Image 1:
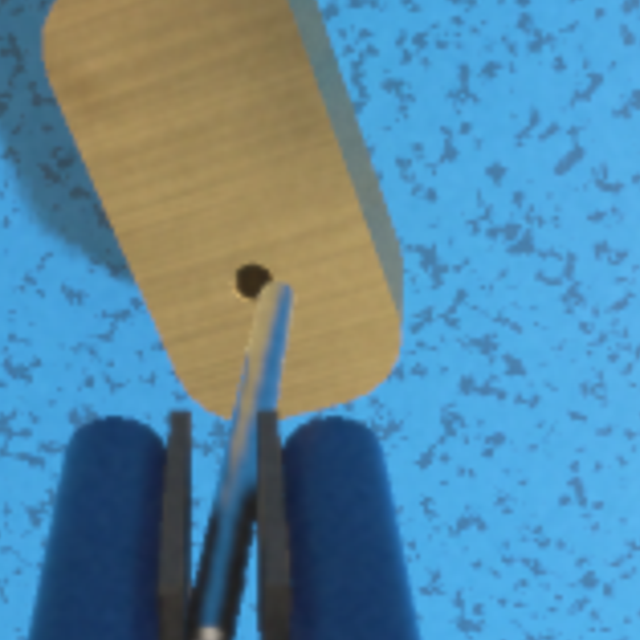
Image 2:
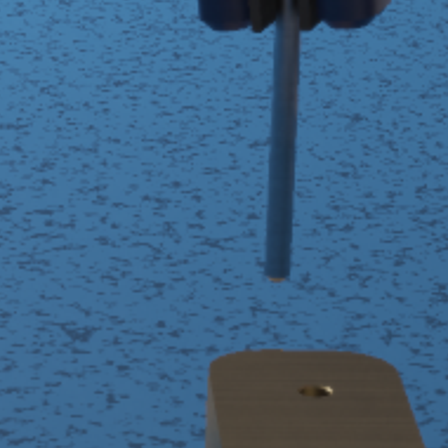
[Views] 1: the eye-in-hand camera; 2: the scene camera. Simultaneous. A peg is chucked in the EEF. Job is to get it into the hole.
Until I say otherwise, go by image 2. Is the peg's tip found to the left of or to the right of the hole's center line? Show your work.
Tip at (277, 278), hole at (315, 390)
Gap along the axis ≈ 22.4 mm
Pushed straight in, it lands at (270, 403)
Its miss has a component of 43.7 px left
Scale that way ≈ 5.77 px/mm
Offset = 43.7 / 5.77 = 7.6 mm
Final answer: left
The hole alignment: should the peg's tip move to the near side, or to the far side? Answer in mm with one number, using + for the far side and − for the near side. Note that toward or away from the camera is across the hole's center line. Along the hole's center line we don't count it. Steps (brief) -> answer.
Image 2: tip at (277, 278), hole at (315, 390)
Image 1: tip at (277, 295), hole at (252, 283)
Let g be the gap along the axis, d the offset away from image 2's camera, and s the offset to the right in image 2
s ≈ -7.6 mm
In image 2 it looks 18.6 mm out along the axis: 0.94 g + 0.33 d = 18.6
In image 1 it looks 0.7 mm out along the axis: 0.43 g + 0.8 d + 0.41 s = 0.7
Solving: g = 22.3 mm, d = -7.2 mm
Final answer: 7.2
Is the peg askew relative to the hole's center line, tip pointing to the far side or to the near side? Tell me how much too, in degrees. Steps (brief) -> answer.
If it were straight, the peg would be seen about 73° from end-on
It's seen about 72° from end-on
Its tail end leans 73 - 72 = 1° to the near side, so its tip points to the far side
Final answer: 1 deg to the far side
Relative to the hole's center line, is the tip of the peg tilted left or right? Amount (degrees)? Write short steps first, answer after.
Tip at (277, 278)
30 mm back along its center line: (284, 108)
If it were straight, that would be at (285, 108)
The difference has a component of 1.3 px left
At about 5.96 px/mm, that's 1.3 / 5.96 = 0.2 mm
Its tail end leans asin(0.2 / 30) = 0° that way
Final answer: 0 deg
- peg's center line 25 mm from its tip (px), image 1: (258, 391)
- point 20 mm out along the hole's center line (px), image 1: (236, 348)
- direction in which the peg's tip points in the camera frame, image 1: [0.12, -0.48, 0.87]
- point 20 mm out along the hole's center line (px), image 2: (321, 281)
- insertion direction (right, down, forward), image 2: [-0.06, 0.97, 0.22]
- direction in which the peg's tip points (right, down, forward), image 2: [-0.06, 0.97, 0.23]
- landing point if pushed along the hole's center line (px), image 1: (292, 226)
